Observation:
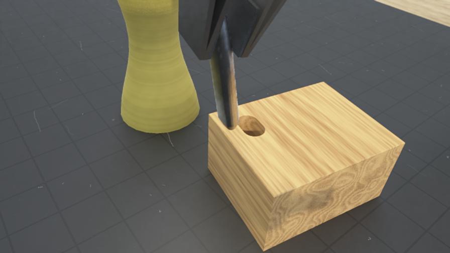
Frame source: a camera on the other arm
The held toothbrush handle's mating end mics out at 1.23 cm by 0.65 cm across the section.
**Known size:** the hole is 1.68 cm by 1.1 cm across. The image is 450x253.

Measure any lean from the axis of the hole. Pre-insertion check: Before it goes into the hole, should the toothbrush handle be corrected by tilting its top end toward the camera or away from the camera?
Its top end should be tilted 3° away from the camera.
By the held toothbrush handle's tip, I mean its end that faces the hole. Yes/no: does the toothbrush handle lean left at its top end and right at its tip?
yes
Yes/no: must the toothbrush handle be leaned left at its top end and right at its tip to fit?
no
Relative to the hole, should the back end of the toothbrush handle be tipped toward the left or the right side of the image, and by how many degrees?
Toward the right side, 8 degrees
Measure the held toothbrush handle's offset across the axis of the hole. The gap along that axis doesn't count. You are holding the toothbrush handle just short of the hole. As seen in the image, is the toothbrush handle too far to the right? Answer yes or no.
No
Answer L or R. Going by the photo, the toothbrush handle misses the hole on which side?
L
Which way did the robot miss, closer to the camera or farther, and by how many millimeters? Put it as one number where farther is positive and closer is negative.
-8.2 mm
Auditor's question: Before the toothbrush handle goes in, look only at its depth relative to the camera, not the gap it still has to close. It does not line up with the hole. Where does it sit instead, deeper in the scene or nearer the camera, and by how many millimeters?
Nearer the camera, 8.2 mm
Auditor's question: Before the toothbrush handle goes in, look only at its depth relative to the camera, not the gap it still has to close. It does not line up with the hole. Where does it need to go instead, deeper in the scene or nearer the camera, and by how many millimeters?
Deeper in the scene, 8.2 mm
